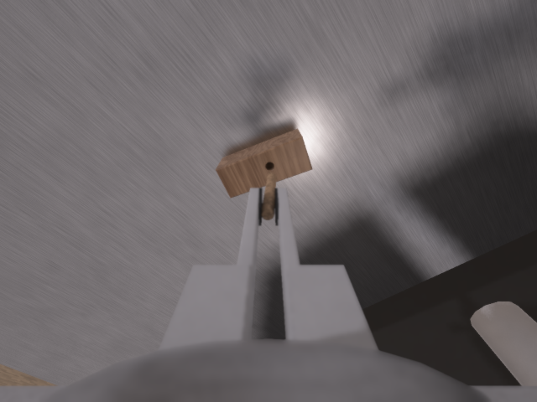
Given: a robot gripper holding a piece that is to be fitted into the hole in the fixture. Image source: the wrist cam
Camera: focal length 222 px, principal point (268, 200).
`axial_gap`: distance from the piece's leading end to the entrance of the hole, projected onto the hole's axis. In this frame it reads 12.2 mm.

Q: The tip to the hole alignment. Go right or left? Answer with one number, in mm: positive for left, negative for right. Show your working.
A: Tip at (271, 176), hole at (269, 166)
Gap along the axis ≈ 12.2 mm
Pushed straight in, it lands at (271, 169)
Its miss has a component of 1.7 px right
Scale that way ≈ 1.53 px/mm
Offset = 1.7 / 1.53 = 1.1 mm
Final answer: 1.1
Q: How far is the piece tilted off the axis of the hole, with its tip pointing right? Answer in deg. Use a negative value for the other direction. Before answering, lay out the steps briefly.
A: Tip at (271, 176)
30 mm back along its center line: (269, 196)
If it were straight, that would be at (272, 199)
The difference has a component of 3.0 px left
At about 2.05 px/mm, that's 3.0 / 2.05 = 1.5 mm
Its rear end leans asin(1.5 / 30) = 3° that way, so its tip points right
Final answer: 3
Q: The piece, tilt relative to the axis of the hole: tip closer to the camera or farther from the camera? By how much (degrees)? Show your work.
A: If it were straight, the piece would be seen about 22° from end-on
It's seen about 18° from end-on
Its rear end leans 22 - 18 = 4° closer to the camera, so its tip points farther from the camera
Final answer: farther, 4°
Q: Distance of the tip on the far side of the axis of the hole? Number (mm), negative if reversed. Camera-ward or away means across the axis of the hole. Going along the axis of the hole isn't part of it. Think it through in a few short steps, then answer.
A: Tip at (271, 176), hole at (269, 166)
Gap along the axis ≈ 12.2 mm
Pushed straight in, it lands at (271, 169)
Its miss has a component of 3.1 px farther from the camera
Scale that way ≈ 1.45 px/mm
Offset = 3.1 / 1.45 = 2.1 mm
Final answer: 2.1
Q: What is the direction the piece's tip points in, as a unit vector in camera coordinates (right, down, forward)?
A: [0.05, -0.41, 0.91]
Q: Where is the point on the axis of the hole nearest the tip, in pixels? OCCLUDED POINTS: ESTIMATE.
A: (270, 173)
